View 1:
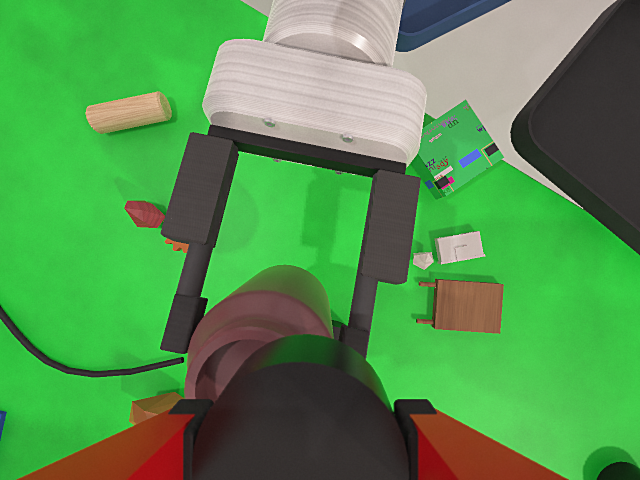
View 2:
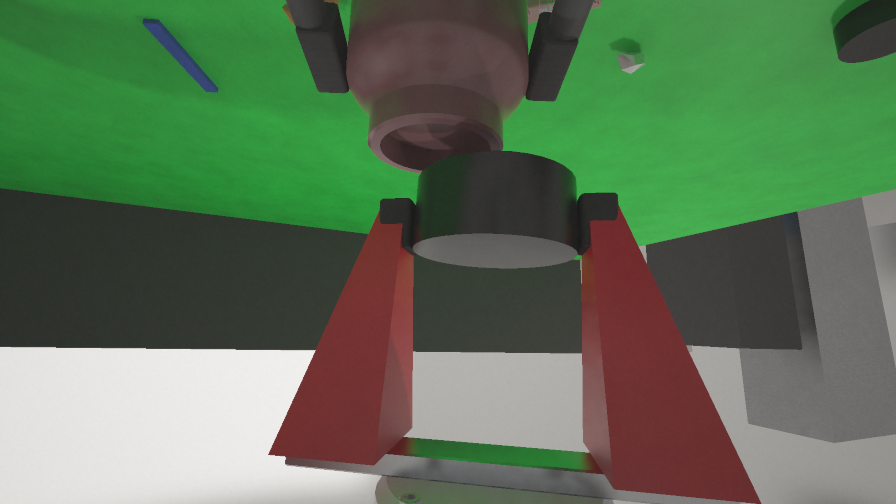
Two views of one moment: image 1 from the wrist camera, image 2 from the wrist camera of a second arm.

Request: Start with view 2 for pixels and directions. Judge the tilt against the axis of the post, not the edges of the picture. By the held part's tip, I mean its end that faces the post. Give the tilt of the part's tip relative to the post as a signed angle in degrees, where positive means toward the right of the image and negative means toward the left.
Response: +2°
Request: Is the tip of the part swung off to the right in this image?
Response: Yes.
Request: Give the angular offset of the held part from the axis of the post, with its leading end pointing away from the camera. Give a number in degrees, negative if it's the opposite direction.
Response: 3
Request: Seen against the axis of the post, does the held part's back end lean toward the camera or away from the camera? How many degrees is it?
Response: Toward, 3°
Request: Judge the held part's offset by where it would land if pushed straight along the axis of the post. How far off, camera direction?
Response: 2.1 mm too close to the camera.
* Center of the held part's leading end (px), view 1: (306, 417)
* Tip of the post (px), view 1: (249, 392)
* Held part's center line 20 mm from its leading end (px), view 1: (300, 463)
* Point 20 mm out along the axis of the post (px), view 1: (233, 430)
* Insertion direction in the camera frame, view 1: [0.00, -0.04, 1.00]
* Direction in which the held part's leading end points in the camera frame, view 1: [0.03, 0.01, 1.00]
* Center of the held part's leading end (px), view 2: (495, 186)
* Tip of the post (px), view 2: (435, 151)
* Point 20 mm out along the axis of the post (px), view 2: (433, 208)
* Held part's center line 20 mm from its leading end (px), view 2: (492, 247)
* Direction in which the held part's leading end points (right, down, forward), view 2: [0.06, -0.98, 0.21]
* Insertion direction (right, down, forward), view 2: [0.03, -0.99, 0.16]
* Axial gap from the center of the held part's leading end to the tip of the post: 13.0 mm
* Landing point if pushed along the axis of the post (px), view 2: (495, 149)
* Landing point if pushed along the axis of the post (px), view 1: (307, 394)
